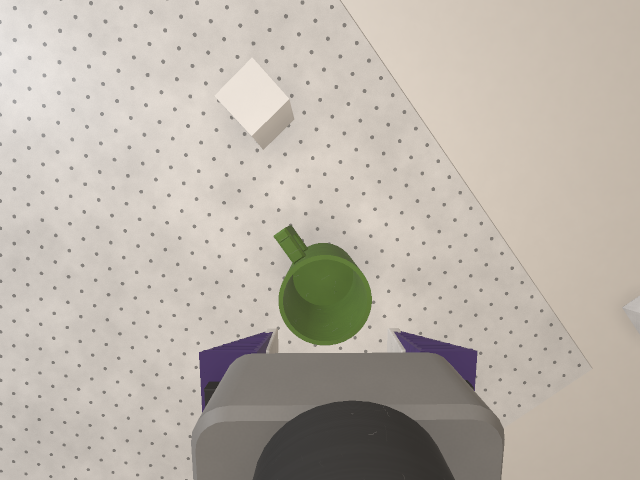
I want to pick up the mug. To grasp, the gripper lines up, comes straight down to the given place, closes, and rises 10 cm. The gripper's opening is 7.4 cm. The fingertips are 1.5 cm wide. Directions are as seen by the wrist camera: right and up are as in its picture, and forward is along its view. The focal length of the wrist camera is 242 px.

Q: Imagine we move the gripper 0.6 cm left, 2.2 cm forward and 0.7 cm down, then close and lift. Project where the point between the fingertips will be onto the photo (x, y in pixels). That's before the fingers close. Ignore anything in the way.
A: [323, 338]

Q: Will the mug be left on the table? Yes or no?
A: Yes

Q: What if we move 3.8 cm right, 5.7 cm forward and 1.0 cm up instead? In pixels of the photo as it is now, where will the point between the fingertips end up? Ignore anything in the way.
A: [371, 302]

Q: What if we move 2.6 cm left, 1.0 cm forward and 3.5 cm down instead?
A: [296, 382]
